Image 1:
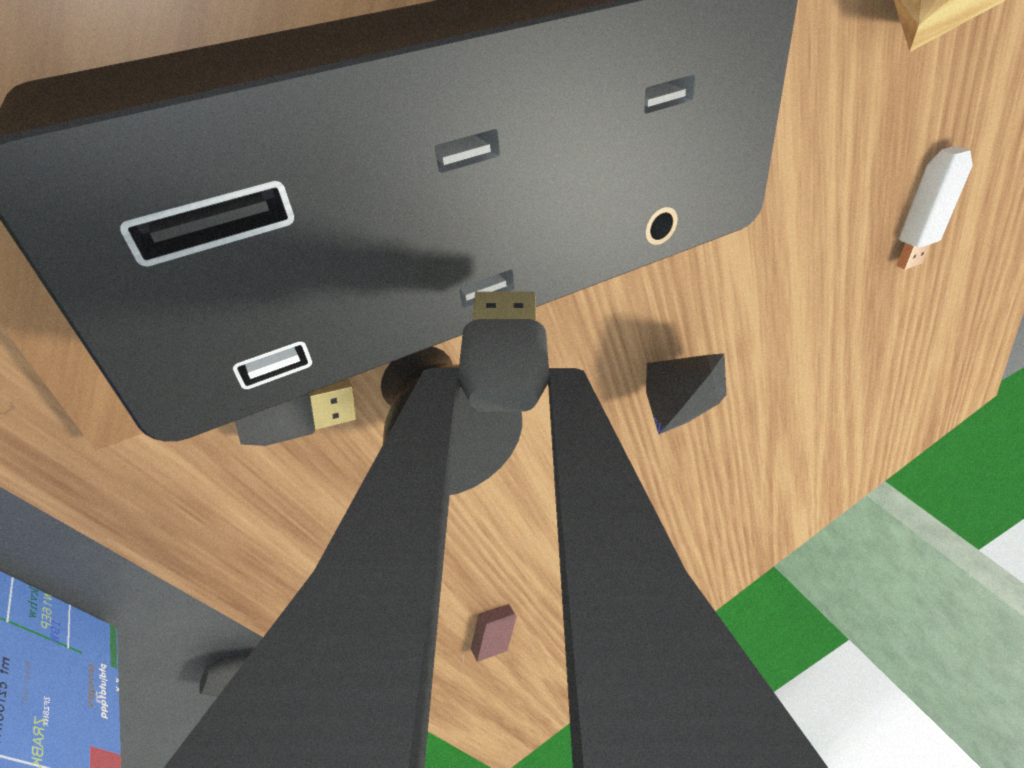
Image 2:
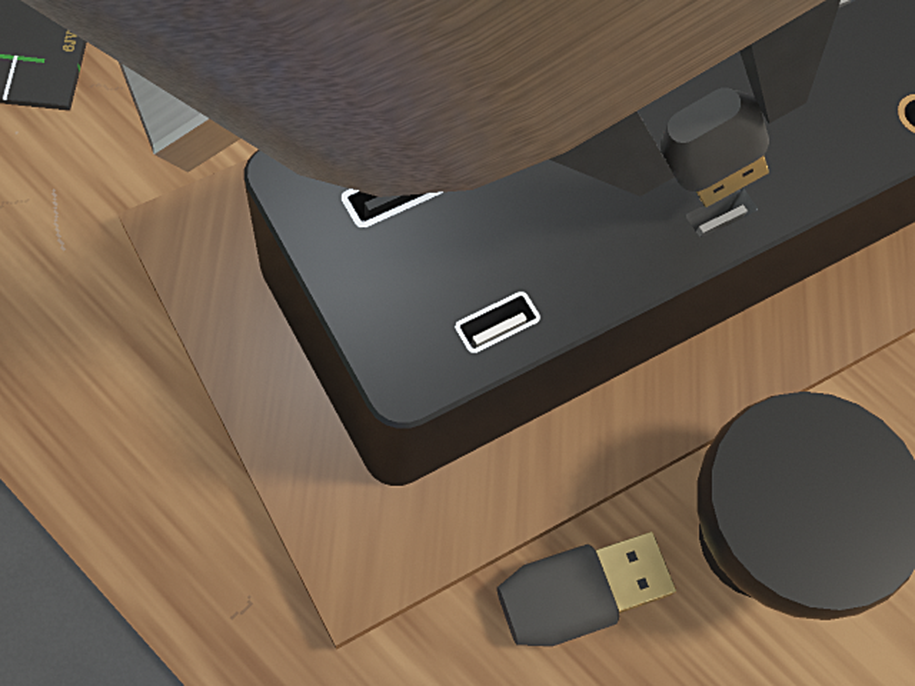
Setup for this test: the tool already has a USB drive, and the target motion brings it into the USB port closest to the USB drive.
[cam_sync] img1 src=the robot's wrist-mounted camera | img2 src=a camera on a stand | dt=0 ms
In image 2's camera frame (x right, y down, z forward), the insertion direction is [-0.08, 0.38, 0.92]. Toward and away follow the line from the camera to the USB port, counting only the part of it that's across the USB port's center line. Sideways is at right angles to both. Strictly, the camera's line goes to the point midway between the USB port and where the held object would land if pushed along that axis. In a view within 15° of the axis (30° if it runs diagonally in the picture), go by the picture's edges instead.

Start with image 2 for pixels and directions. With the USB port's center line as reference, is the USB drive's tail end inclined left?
yes
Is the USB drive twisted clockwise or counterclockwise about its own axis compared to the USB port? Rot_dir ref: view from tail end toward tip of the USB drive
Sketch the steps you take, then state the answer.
Across its tip, its midline runs from (699, 197) to (763, 161)
Matched to the USB port, that would run from (701, 200) to (761, 158)
So it's rolled about 6° clockwise
Final answer: clockwise
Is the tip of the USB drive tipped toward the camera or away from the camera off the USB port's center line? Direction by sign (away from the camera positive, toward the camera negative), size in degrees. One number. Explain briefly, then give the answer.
Tip at (731, 179)
30 mm back along its center line: (705, 118)
If it were straight, that would be at (793, 74)
The difference has a component of 65.6 px toward the camera
At about 5.62 px/mm, that's 65.6 / 5.62 = 11.7 mm
Its tail end leans asin(11.7 / 30) = 23° that way, so its tip points away from the camera
Final answer: 23
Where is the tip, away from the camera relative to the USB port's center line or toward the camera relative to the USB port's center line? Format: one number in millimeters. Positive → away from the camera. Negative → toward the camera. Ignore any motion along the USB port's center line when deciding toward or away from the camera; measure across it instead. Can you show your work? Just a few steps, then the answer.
Image 2: tip at (731, 179), USB port at (722, 212)
Image 1: tip at (505, 300), USB port at (487, 288)
Let g be the gap along the axis, d the offset away from image 2's camera, and s the offset to the right in image 2
s ≈ -1.5 mm
In image 2 it looks 5.4 mm out along the axis: 0.55 g + 0.83 d + 0.01 s = 5.4
In image 1 it looks -0.8 mm across the axis (down is positive): -1.0 d + 0.04 s = -0.8
Solving: g = 8.7 mm, d = 0.7 mm
Final answer: 0.7
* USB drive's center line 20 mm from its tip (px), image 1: (504, 358)
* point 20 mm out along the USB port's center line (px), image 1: (533, 333)
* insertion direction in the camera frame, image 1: [-0.46, -0.54, 0.70]
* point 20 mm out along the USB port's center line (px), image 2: (758, 152)
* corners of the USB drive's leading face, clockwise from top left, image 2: (693, 186), (757, 150), (769, 172), (705, 208)
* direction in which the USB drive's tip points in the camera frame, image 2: [0.35, 0.16, 0.92]
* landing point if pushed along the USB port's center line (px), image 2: (716, 205)
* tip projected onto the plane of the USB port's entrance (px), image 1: (486, 281)
